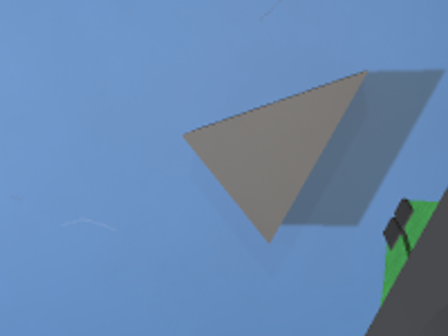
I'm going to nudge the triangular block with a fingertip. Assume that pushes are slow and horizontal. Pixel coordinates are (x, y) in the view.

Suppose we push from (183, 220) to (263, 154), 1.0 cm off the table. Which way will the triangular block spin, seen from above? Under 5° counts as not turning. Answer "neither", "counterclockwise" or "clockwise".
neither
